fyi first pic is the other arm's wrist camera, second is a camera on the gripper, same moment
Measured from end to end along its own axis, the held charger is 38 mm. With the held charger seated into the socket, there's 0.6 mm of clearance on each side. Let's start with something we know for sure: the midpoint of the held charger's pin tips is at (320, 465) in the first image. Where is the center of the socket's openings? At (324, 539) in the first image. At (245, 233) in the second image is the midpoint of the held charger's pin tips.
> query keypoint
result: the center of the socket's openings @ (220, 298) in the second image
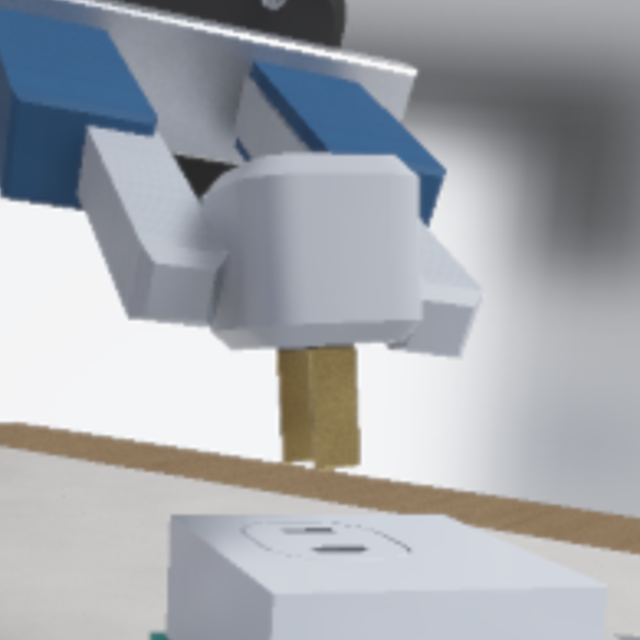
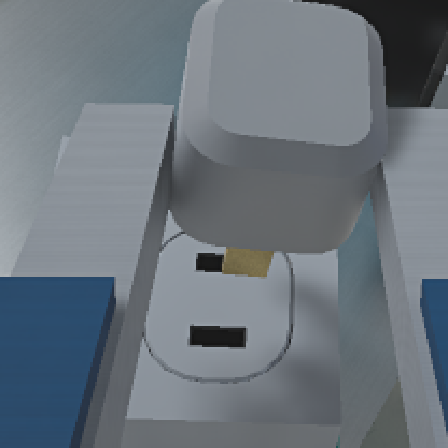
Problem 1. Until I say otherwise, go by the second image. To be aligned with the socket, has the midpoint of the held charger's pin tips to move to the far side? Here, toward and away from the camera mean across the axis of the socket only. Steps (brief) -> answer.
The second image: bottom at (245, 233), socket at (220, 298)
The first image: bottom at (320, 465), socket at (324, 539)
Let g be the gap along the axis, d the offset away from the second image's camera, and s the offset to the right in the second image
s ≈ 2.9 mm
In the second image it looks 9.4 mm out along the axis: 0.54 g + 0.84 d - 0.01 s = 9.4
In the first image it looks 10.0 mm out along the axis: 0.98 g - 0.18 d - 0.07 s = 10.0
Solving: g = 11.2 mm, d = 4.1 mm
=> no
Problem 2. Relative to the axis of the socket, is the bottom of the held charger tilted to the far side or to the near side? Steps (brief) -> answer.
Bottom at (245, 233)
30 mm back along its center line: (279, 108)
If it were straight, that would be at (259, 90)
The difference has a component of 15.5 px to the near side
At about 5.79 px/mm, that's 15.5 / 5.79 = 2.7 mm
Its tail end leans asin(2.7 / 30) = 5° that way, so its bottom points to the far side
=> far side
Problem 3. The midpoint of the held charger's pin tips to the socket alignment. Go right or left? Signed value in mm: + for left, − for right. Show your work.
Bottom at (245, 233), socket at (220, 298)
Gap along the axis ≈ 11.1 mm
Pushed straight in, it lands at (241, 276)
Its miss has a component of 19.2 px right
Scale that way ≈ 6.67 px/mm
Offset = 19.2 / 6.67 = 2.9 mm
=> 2.9
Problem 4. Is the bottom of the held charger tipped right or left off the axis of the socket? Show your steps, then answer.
Bottom at (245, 233)
30 mm back along its center line: (279, 108)
If it were straight, that would be at (259, 90)
The difference has a component of 22.1 px right
At about 8.03 px/mm, that's 22.1 / 8.03 = 2.8 mm
Its tail end leans asin(2.8 / 30) = 5° that way, so its bottom points left
=> left
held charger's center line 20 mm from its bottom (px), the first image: (313, 314)
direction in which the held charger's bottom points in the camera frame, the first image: [0.05, 0.97, 0.23]
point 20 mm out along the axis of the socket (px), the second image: (226, 217)
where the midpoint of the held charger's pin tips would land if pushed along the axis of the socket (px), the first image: (314, 545)
